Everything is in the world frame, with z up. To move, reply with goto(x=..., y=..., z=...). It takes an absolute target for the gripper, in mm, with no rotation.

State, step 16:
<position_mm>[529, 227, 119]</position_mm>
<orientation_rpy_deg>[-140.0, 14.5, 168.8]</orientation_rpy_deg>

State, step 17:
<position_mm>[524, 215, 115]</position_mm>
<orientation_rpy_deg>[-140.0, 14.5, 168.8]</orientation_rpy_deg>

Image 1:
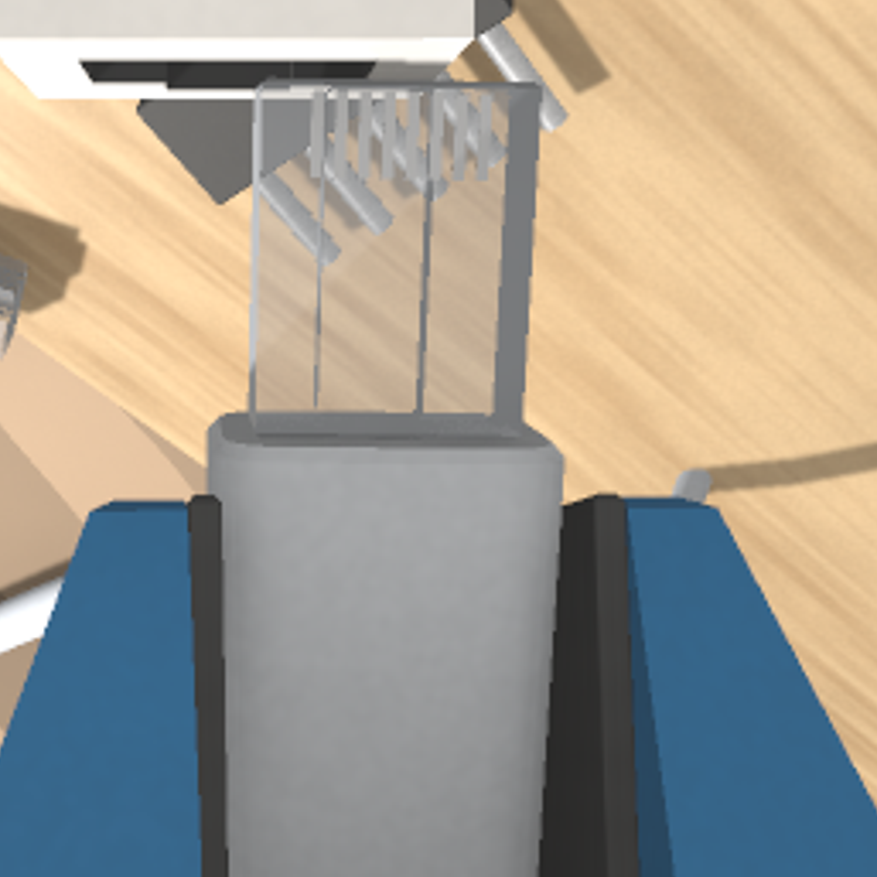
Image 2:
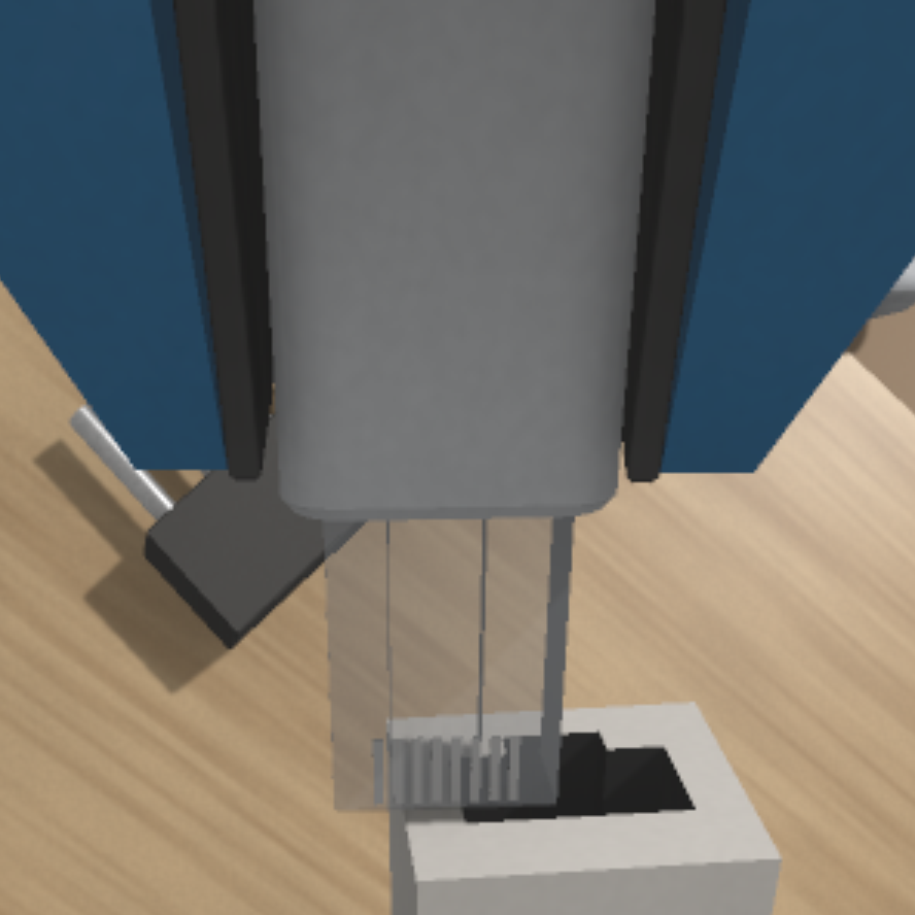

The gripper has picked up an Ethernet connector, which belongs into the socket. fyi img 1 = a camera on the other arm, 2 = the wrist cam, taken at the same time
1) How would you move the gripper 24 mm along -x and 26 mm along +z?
goto(x=500, y=215, z=141)

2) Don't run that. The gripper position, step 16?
[529, 227, 119]
